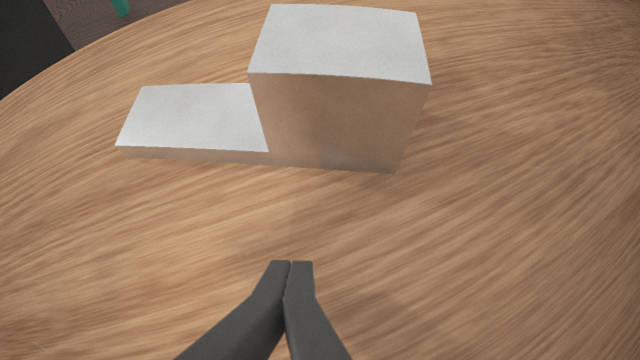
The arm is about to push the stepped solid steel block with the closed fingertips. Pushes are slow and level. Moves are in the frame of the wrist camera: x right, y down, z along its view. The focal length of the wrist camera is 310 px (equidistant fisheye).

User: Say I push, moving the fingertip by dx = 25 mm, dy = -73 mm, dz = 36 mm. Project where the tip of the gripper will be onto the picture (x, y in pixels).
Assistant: (348, 109)

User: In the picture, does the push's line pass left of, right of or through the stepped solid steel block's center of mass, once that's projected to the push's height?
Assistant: Right of it

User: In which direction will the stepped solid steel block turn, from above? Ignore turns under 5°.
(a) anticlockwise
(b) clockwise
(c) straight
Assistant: a

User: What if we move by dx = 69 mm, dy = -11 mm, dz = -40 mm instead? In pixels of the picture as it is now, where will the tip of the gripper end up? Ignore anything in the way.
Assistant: (519, 273)
